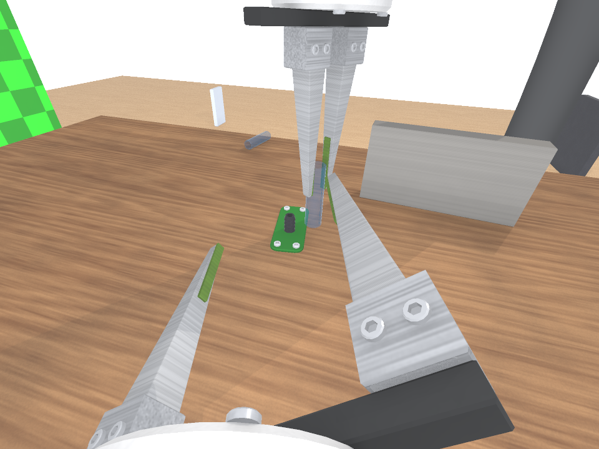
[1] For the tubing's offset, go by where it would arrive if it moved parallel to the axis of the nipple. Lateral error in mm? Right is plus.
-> 17.5 mm
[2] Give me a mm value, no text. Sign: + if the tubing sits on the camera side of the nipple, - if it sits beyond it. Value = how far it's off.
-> 12.0
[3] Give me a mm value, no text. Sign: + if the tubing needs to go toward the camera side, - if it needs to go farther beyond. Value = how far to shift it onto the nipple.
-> -12.0
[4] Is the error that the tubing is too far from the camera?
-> No
